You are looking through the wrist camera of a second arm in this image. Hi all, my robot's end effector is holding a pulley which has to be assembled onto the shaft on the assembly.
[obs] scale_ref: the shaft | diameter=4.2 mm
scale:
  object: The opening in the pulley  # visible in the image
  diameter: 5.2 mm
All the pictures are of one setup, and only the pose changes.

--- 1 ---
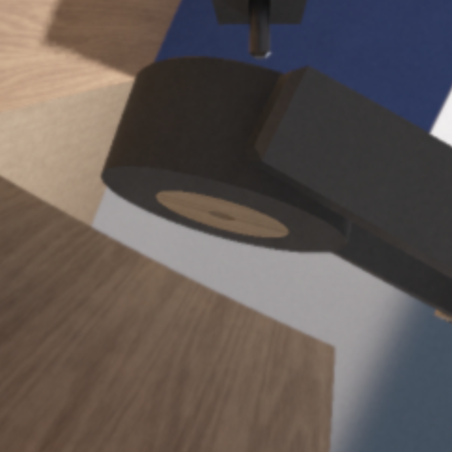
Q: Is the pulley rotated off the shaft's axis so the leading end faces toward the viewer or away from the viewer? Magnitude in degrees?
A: away, 16.3°

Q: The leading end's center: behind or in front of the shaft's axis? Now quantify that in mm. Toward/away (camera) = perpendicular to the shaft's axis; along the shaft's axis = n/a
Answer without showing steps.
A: in front, 0.5 mm

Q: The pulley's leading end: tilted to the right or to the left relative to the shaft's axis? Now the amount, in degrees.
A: right, 14.7°
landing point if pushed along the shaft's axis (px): [250, 56]

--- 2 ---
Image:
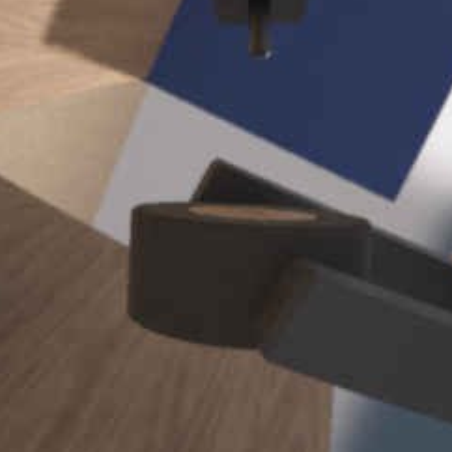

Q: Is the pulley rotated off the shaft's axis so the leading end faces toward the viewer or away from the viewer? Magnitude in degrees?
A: toward, 1.9°

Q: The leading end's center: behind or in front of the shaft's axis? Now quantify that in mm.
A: behind, 0.6 mm

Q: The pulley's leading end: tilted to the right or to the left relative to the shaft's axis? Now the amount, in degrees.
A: right, 3.7°
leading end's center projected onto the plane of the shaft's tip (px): [251, 57]

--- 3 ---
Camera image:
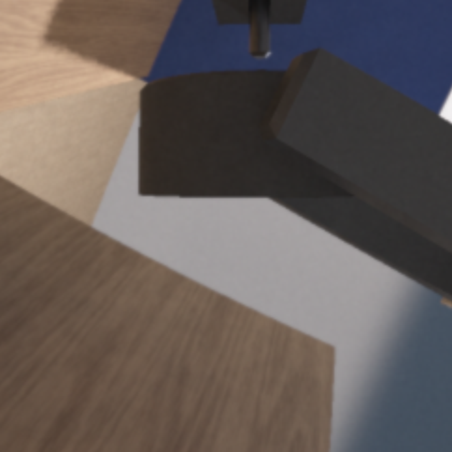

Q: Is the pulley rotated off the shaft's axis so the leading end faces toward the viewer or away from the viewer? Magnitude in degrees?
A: 0.0°

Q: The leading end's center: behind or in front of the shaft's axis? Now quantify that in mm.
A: 0.0 mm

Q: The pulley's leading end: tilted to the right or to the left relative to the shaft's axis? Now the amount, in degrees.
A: 0.0°
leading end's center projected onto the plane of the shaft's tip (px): [259, 57]

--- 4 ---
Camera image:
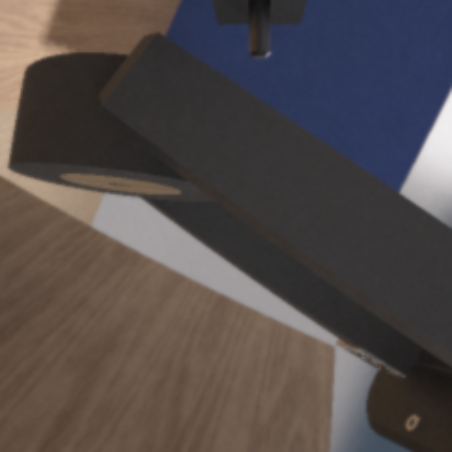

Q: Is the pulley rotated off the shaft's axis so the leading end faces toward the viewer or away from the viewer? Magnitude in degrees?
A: away, 7.3°

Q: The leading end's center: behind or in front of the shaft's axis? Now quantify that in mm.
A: behind, 9.8 mm

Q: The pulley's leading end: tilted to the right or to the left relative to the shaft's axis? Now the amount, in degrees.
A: right, 6.1°
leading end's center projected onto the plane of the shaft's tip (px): [134, 65]

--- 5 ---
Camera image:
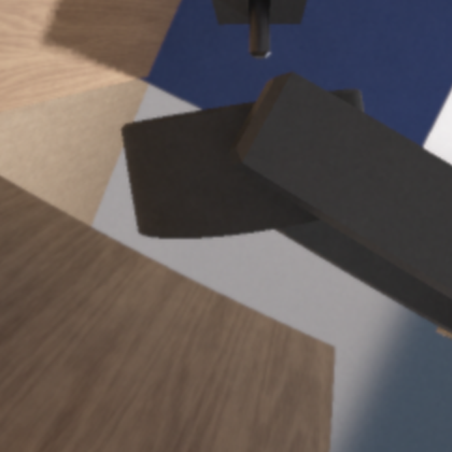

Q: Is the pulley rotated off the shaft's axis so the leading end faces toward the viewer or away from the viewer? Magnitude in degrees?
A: toward, 5.8°

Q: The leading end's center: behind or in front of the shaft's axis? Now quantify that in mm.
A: in front, 1.2 mm

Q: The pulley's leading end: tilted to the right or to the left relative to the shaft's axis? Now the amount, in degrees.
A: left, 8.7°
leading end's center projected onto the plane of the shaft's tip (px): [240, 56]

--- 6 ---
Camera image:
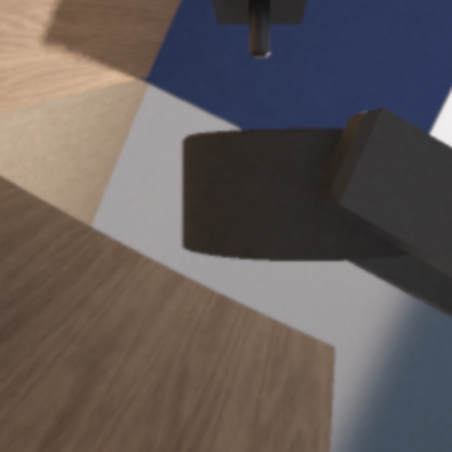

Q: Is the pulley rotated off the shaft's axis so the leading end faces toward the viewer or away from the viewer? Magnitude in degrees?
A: toward, 0.3°

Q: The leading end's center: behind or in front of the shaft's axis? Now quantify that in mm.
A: in front, 2.6 mm

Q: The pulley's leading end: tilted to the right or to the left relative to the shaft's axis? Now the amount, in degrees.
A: right, 0.3°
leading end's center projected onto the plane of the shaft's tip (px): [304, 54]

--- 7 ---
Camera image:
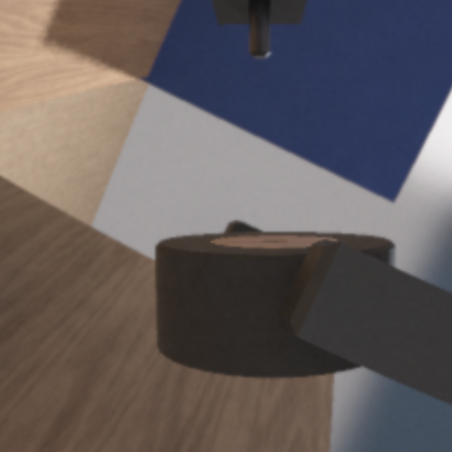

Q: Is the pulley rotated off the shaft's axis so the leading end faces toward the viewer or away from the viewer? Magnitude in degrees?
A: 0.0°

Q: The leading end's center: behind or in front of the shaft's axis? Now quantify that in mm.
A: behind, 1.1 mm

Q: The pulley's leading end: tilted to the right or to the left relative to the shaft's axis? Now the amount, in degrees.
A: 0.0°
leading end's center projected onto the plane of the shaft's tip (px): [274, 58]

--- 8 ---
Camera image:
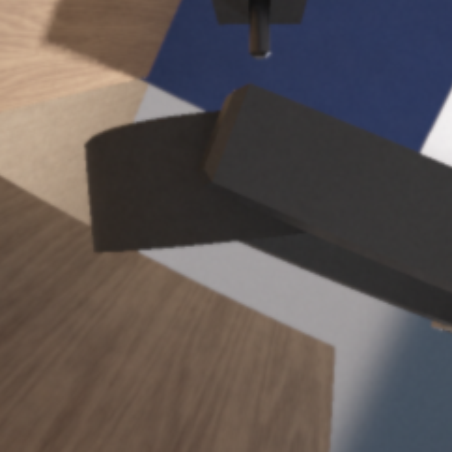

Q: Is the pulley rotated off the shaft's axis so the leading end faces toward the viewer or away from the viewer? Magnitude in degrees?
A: away, 3.8°

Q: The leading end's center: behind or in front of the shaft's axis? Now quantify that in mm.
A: in front, 1.8 mm

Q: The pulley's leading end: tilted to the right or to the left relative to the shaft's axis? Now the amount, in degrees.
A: left, 6.1°
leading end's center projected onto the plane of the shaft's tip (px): [206, 55]
